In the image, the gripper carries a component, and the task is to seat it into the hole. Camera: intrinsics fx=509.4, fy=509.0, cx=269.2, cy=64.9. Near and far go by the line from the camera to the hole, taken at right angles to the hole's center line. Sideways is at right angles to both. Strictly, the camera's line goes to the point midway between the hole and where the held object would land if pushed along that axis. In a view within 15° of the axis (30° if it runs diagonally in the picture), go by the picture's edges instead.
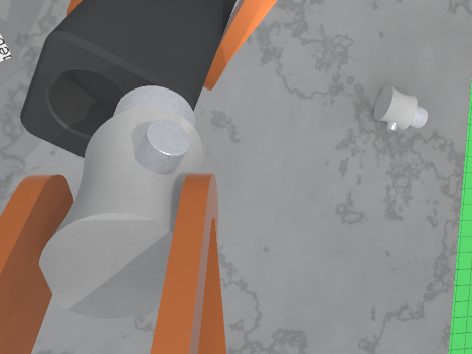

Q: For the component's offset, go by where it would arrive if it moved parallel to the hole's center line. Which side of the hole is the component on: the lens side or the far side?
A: the lens side
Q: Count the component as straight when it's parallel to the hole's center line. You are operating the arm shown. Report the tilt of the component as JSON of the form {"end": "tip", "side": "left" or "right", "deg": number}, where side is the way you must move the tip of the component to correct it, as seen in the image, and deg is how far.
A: {"end": "tip", "side": "right", "deg": 7}
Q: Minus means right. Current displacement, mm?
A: -13.7 mm
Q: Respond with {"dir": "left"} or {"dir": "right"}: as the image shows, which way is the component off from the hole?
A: {"dir": "right"}
